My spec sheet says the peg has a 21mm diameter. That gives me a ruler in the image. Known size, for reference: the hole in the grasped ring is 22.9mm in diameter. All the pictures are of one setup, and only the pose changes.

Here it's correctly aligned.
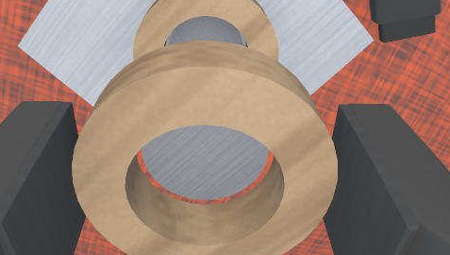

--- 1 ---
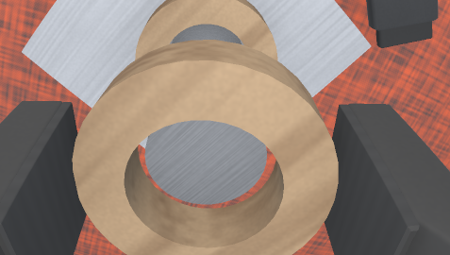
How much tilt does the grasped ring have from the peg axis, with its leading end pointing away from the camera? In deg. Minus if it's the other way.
3
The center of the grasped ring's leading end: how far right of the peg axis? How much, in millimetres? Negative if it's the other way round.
0
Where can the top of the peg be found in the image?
(205, 159)
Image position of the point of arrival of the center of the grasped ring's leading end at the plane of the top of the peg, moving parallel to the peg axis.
(206, 149)
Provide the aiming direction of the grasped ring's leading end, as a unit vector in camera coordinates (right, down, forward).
[0.06, -0.45, 0.89]
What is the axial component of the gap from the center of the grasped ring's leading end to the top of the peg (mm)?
2

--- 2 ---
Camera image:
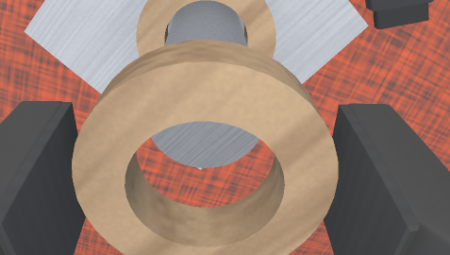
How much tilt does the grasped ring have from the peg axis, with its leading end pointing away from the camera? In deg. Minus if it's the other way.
3
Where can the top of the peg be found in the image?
(205, 120)
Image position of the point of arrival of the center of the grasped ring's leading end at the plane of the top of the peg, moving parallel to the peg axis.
(205, 134)
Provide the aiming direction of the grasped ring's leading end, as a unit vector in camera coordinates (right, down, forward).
[0.01, -0.46, 0.89]
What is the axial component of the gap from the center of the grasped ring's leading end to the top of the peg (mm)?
6

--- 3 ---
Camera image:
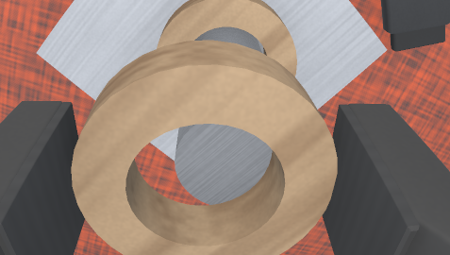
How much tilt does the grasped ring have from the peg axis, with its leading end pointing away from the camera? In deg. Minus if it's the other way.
1
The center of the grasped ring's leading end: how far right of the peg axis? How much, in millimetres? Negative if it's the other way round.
-5
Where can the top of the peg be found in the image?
(235, 164)
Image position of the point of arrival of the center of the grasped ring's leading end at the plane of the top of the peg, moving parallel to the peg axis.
(203, 149)
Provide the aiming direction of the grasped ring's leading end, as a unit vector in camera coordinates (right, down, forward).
[-0.04, -0.49, 0.87]
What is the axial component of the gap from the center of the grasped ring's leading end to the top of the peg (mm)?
1

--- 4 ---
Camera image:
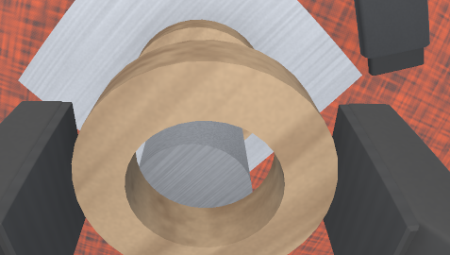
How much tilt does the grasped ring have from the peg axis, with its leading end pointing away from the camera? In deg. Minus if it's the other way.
0
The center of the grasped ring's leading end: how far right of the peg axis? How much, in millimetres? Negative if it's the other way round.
2
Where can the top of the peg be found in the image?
(193, 194)
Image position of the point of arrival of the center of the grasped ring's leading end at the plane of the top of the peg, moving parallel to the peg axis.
(204, 154)
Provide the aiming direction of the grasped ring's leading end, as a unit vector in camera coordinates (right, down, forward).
[0.00, -0.46, 0.89]
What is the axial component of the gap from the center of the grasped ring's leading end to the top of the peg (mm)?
0

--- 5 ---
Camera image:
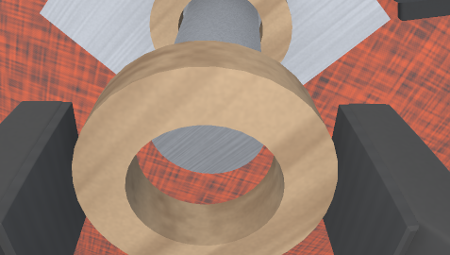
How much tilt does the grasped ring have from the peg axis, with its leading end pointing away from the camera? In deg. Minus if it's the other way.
8
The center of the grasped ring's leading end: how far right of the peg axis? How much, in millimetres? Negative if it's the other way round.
0
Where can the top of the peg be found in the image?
(206, 131)
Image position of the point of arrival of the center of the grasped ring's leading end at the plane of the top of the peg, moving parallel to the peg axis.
(207, 131)
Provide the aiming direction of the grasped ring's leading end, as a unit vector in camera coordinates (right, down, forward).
[0.00, -0.50, 0.86]
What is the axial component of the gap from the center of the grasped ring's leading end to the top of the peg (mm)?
6

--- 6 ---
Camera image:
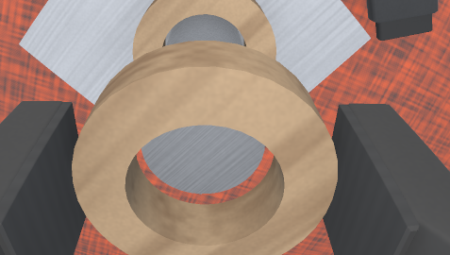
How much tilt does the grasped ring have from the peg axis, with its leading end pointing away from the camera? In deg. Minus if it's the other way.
0
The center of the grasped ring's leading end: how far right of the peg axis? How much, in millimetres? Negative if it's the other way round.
0
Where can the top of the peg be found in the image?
(202, 147)
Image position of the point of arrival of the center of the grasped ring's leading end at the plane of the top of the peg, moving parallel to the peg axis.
(205, 147)
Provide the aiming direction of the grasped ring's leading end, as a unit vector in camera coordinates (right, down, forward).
[0.00, -0.50, 0.86]
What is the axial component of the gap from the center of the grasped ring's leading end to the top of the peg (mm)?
2

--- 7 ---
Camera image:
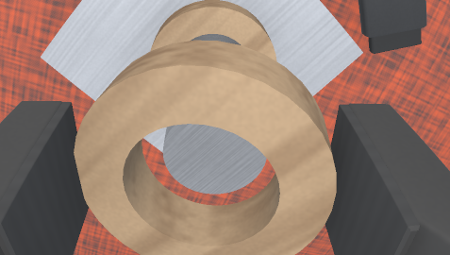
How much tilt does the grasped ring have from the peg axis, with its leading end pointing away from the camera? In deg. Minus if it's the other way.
1
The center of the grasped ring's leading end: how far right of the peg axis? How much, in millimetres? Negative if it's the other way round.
-1
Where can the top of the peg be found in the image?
(215, 154)
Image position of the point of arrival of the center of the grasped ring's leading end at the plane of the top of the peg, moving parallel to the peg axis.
(208, 120)
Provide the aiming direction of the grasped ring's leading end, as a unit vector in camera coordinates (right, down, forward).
[0.15, -0.49, 0.86]
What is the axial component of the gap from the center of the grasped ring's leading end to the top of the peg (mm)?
11
